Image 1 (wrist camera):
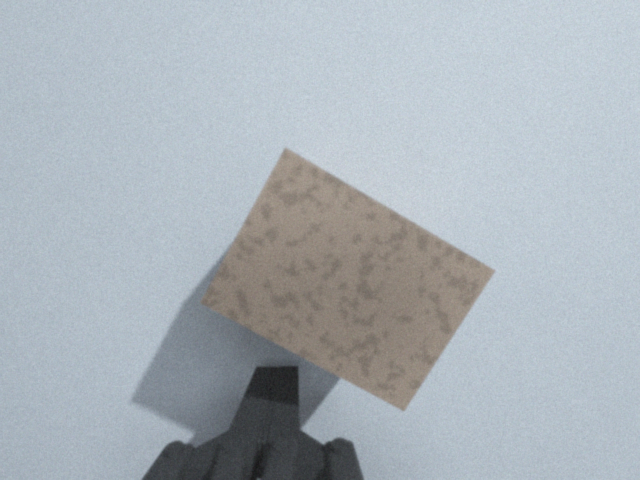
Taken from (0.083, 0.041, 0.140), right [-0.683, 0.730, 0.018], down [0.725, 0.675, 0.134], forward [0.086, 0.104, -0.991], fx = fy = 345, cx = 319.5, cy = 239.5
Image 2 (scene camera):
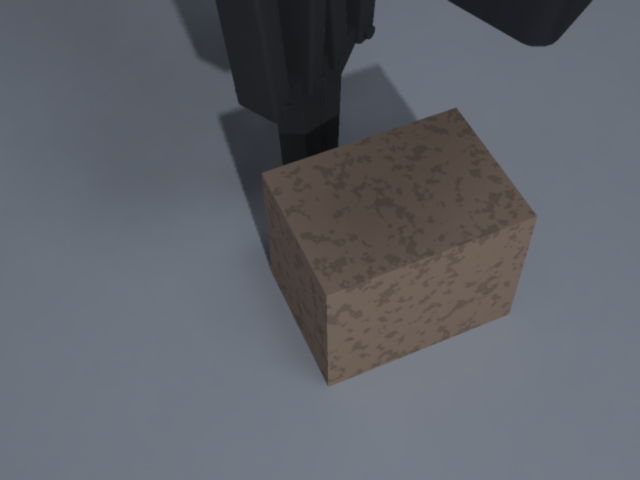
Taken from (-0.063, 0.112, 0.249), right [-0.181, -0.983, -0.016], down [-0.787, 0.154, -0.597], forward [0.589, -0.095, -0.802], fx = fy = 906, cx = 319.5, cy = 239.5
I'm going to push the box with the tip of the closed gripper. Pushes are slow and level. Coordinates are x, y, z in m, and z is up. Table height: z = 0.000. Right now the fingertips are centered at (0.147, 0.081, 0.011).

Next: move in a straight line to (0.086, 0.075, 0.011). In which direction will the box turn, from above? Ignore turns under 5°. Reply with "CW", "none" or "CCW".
CCW

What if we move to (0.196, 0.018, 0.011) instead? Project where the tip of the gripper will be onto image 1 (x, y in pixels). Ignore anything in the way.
(72, 366)
